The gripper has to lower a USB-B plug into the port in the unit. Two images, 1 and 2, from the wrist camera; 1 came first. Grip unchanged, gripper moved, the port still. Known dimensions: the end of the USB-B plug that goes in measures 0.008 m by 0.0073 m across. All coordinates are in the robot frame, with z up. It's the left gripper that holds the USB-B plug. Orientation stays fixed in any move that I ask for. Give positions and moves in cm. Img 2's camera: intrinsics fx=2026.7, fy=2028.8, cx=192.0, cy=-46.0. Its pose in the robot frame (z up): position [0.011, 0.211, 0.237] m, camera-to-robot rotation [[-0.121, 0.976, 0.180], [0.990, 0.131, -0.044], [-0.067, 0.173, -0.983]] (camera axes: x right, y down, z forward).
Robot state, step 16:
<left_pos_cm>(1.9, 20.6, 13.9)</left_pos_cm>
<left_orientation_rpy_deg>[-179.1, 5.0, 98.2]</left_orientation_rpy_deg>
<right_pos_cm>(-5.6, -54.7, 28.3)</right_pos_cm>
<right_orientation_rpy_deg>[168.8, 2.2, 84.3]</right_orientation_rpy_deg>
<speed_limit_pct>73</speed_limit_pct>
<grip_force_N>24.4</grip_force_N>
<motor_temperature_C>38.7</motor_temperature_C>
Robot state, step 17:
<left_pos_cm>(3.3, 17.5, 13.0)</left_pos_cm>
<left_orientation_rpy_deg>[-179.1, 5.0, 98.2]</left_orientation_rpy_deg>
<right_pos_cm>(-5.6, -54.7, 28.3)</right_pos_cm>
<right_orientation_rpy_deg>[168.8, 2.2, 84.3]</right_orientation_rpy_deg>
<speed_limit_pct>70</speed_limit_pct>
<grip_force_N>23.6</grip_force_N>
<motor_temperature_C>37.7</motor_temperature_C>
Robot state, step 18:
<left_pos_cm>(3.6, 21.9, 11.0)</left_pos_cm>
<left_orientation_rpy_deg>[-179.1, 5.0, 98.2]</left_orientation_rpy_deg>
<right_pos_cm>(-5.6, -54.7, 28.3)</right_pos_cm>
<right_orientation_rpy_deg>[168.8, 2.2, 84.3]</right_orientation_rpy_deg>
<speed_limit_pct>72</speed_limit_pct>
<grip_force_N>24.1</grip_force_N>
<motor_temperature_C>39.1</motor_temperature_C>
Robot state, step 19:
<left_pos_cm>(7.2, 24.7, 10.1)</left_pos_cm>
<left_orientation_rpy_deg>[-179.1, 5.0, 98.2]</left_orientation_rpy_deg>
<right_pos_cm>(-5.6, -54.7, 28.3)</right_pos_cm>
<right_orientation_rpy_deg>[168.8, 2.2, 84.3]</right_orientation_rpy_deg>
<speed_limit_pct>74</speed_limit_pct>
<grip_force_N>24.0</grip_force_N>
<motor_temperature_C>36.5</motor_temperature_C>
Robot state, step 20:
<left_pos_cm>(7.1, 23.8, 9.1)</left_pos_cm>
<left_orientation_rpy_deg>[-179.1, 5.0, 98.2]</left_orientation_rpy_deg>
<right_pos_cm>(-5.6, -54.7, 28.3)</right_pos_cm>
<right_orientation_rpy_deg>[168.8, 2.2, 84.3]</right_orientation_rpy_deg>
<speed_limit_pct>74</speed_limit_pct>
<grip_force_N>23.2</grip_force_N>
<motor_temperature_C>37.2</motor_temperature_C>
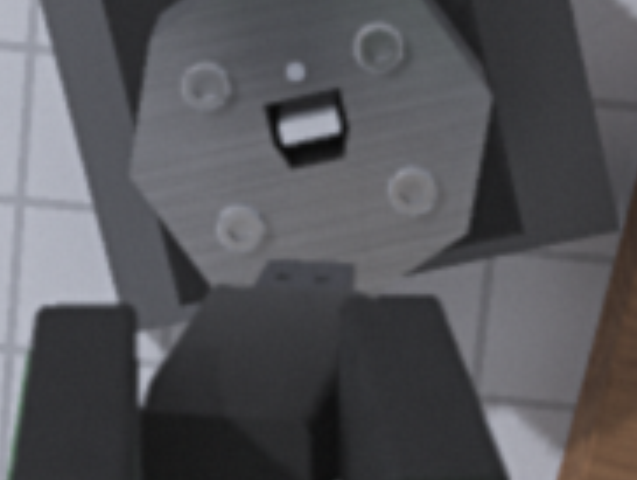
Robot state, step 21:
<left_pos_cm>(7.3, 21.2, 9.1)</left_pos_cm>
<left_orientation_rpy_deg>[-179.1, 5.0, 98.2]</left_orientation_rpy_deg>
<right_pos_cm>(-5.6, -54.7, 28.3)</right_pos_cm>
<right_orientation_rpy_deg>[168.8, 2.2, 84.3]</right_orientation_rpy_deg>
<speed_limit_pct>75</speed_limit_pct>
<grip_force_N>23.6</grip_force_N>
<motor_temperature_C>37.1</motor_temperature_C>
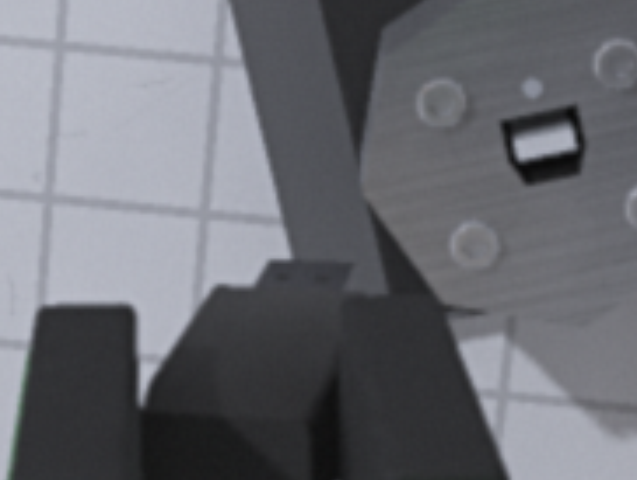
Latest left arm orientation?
[-179.1, 5.0, 98.2]

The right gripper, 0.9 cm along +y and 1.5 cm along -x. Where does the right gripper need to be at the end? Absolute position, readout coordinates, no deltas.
(-7.1, -53.8, 28.3)
